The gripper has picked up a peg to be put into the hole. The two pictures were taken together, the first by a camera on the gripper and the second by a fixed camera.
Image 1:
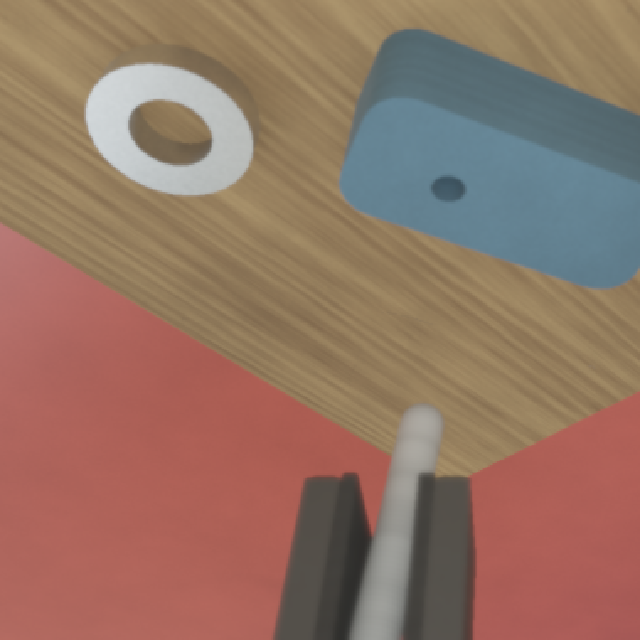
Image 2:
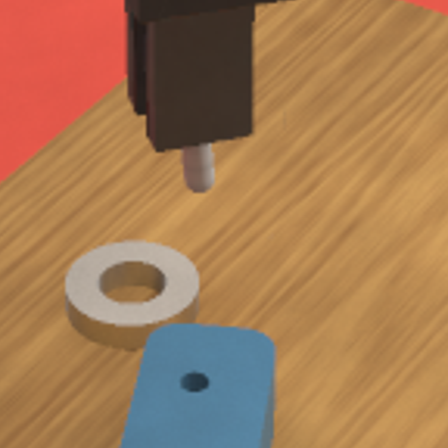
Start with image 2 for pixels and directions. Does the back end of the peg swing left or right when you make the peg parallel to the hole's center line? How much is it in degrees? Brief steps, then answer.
Tip at (200, 190)
10 mm back along its center line: (196, 147)
If it were straight, that would be at (200, 149)
The difference has a component of 4.4 px left
At about 5.13 px/mm, that's 4.4 / 5.13 = 0.9 mm
Its back end leans asin(0.9 / 10) = 5° that way, so its tip points right
So: right, 5°
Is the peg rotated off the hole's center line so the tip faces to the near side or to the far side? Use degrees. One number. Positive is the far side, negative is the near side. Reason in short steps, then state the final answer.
If it were straight, the peg would be seen about 53° from end-on
It's seen about 59° from end-on
Its back end leans 59 - 53 = 6° to the far side, so its tip points to the near side
So: -6
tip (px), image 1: (426, 406)
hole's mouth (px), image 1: (448, 189)
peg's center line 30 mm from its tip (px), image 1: (378, 621)
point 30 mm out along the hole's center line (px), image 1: (437, 311)
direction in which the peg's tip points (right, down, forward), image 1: [0.11, -0.71, 0.69]
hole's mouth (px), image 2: (194, 382)
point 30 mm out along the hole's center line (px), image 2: (193, 269)
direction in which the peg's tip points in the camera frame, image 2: [0.06, 0.86, 0.50]
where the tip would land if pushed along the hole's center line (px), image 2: (201, 380)
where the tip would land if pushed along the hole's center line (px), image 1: (447, 182)
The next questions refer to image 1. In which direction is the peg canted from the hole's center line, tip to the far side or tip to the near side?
near side
